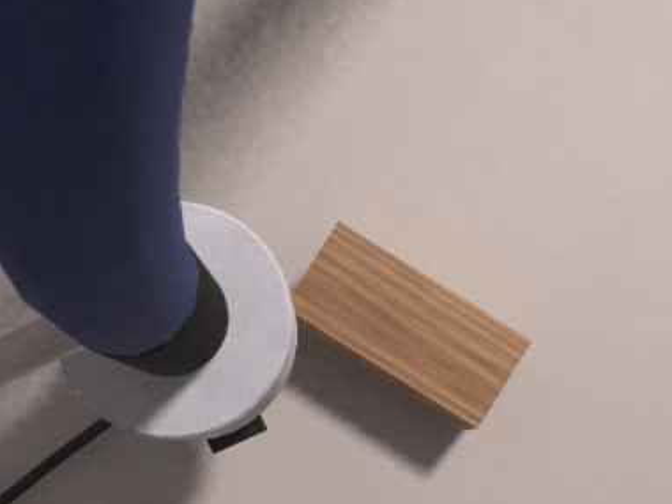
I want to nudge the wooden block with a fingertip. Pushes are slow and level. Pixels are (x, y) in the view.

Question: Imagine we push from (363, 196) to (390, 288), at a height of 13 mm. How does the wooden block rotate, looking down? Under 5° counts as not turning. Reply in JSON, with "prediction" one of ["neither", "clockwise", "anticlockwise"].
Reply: {"prediction": "anticlockwise"}
